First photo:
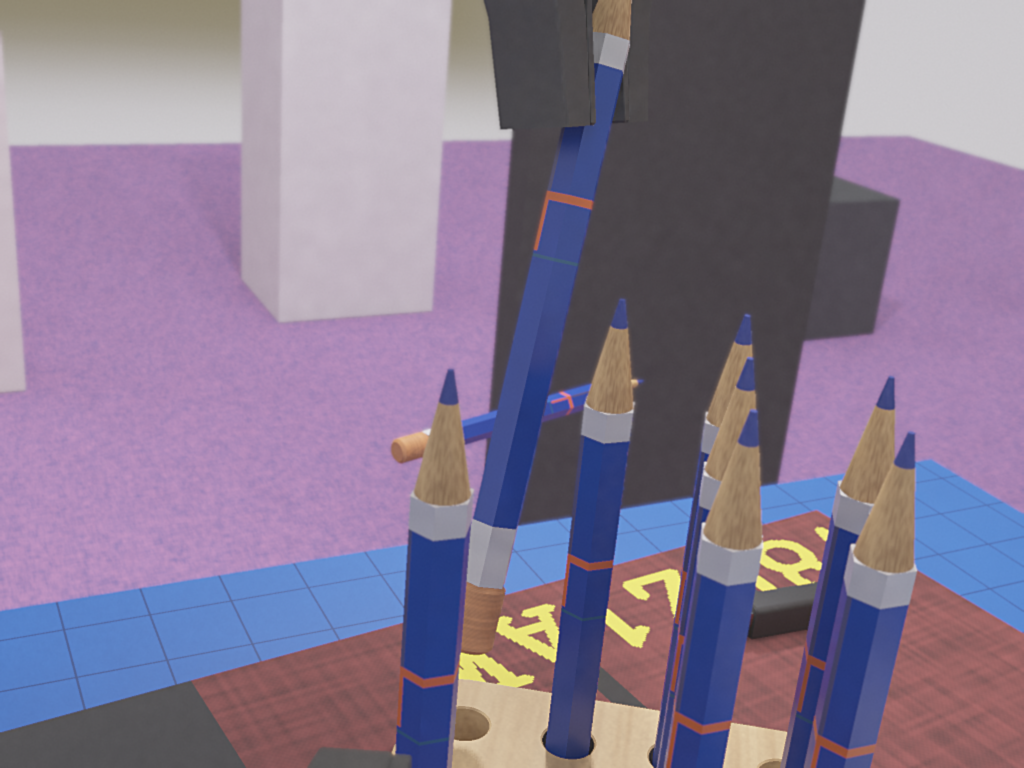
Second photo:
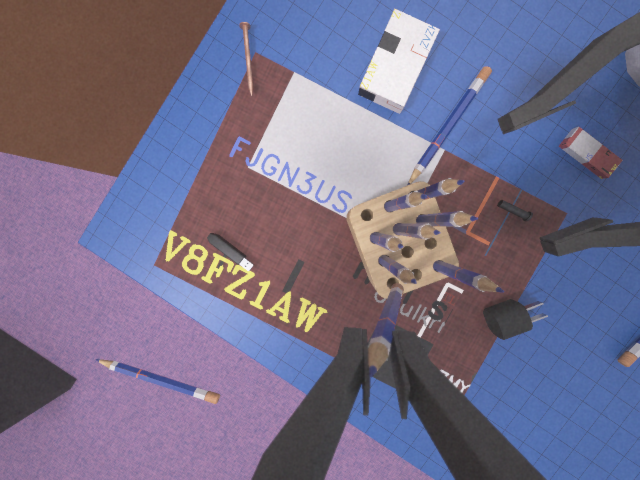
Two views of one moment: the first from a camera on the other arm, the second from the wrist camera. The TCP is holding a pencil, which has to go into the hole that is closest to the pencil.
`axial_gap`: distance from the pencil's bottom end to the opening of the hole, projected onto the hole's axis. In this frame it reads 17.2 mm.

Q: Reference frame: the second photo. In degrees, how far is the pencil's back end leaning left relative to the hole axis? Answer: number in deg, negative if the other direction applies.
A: 17
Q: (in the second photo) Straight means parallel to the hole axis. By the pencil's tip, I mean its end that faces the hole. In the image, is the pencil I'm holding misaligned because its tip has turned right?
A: Yes
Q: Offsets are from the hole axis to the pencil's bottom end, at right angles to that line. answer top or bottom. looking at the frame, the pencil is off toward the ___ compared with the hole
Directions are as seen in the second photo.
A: bottom
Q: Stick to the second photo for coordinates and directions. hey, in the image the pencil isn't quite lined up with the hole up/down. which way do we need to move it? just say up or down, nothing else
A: up
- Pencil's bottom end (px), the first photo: (466, 647)
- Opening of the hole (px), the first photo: (463, 723)
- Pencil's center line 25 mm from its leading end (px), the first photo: (495, 521)
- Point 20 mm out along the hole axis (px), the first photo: (470, 636)
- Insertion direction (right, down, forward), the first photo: [-0.08, 0.92, 0.37]
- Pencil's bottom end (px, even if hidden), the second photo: (397, 288)
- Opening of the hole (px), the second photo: (392, 283)
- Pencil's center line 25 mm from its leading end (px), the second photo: (395, 296)
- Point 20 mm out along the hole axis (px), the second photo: (398, 288)
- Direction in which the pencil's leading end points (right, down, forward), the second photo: [0.31, -0.05, 0.95]
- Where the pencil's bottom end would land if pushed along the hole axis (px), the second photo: (392, 284)
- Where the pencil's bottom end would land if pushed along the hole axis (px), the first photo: (460, 721)
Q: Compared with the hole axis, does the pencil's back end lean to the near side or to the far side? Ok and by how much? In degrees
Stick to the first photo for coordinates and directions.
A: 15° to the far side
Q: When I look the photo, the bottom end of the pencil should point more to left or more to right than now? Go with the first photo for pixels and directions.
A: right
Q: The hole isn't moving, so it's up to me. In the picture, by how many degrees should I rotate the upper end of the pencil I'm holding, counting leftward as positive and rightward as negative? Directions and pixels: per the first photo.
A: 8°
